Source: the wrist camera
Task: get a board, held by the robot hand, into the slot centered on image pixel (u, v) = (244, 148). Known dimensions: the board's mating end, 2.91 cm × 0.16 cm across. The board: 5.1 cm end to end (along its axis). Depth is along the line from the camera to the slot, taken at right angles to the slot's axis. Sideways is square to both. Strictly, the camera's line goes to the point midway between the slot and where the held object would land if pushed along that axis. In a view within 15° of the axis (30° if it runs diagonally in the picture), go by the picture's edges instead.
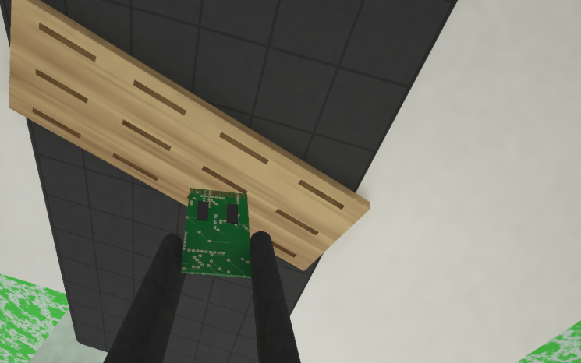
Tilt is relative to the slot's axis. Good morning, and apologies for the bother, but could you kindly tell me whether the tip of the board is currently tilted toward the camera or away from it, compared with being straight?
Toward
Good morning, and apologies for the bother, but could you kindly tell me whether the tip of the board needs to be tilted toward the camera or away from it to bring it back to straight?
Away
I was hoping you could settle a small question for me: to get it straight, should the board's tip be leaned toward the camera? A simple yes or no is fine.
No
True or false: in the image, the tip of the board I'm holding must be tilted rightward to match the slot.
True
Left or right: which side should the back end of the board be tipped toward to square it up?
Left
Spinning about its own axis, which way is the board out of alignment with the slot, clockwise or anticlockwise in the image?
It's out anticlockwise.
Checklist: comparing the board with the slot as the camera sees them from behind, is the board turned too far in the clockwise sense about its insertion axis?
No
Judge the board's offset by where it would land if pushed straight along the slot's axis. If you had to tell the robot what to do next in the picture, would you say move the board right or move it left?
I'd say move it right.
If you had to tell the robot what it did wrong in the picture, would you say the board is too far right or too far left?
I'd say it's too far left.
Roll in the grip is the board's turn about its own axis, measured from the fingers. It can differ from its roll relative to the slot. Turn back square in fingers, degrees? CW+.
-11°
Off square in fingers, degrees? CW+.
+11°
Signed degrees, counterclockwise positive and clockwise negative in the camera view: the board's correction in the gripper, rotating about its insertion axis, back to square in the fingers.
11°
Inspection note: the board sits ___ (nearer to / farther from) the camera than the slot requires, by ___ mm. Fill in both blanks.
Farther from, 10.6 mm
